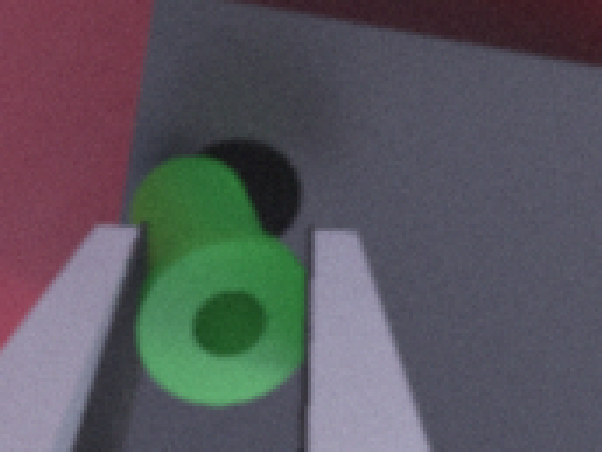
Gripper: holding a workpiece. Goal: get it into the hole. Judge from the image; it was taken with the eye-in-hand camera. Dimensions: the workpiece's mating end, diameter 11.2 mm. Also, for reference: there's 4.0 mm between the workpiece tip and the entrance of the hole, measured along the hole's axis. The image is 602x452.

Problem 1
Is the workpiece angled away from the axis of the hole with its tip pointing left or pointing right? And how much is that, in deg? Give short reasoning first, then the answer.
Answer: Tip at x=188, y=210
20 mm back along its center line: x=226, y=315
If it were straight, that would be at x=164, y=317
The difference has a component of 61.2 px right
At about 12.08 px/mm, that's 61.2 / 12.08 = 5.1 mm
Its tail end leans asin(5.1 / 20) = 15° that way, so its tip points left
Final answer: 15° left

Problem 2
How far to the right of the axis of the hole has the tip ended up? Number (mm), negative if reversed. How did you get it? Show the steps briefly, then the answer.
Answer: Tip at x=188, y=210, hole at x=241, y=194
Gap along the axis ≈ 4.0 mm
Pushed straight in, it lands at x=192, y=192
Its miss has a component of 47.9 px left
Scale that way ≈ 10.05 px/mm
Offset = 47.9 / 10.05 = 4.8 mm
Final answer: -4.8
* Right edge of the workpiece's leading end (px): x=244, y=214
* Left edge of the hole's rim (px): x=180, y=183
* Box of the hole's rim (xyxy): [179, 137, 302, 249]
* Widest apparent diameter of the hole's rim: 123 px
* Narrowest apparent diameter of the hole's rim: 112 px
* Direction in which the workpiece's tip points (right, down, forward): [-0.24, -0.30, 0.92]
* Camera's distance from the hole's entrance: 13.6 cm
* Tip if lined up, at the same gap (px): x=238, y=212
